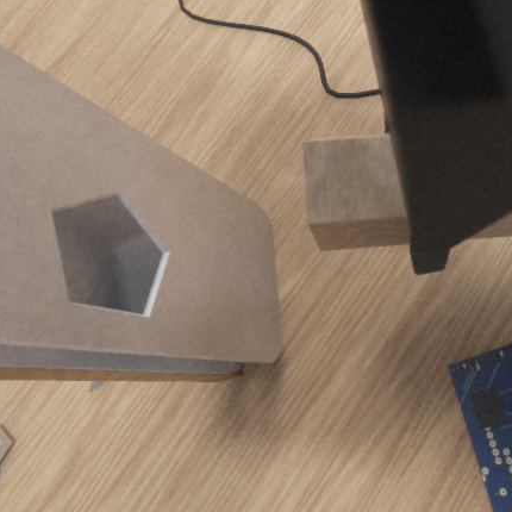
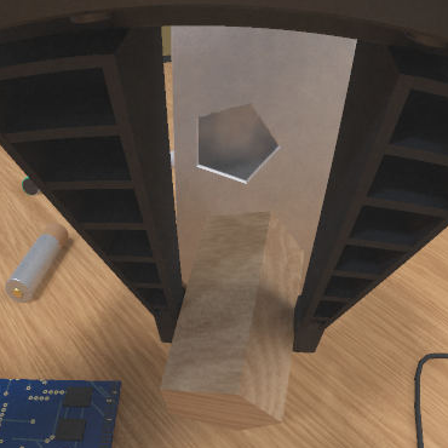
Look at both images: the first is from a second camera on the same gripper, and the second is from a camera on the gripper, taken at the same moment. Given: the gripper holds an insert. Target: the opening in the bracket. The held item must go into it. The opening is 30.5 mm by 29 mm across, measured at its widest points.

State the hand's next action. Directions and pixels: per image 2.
Tilt the insert's rear end 5° to the right and 18° nearer to the camera, pivoting on its tip. Shift the insert 9 mm to the left and 15 mm nearer to the camera. Then push it straight in.
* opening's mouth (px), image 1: [117, 253]
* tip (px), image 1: [314, 191]
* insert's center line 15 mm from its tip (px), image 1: [373, 186]
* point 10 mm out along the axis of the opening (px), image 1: [152, 241]
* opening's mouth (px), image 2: [234, 143]
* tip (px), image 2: [250, 243]
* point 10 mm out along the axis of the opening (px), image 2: [232, 153]
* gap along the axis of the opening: 44 mm
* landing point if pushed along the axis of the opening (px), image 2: [253, 181]
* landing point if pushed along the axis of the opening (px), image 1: [167, 240]

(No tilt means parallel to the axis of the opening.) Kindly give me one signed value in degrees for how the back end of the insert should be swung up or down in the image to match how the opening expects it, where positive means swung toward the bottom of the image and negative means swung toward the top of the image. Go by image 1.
-15°

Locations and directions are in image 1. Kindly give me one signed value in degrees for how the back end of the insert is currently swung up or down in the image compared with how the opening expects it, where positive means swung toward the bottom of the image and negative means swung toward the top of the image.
+15°
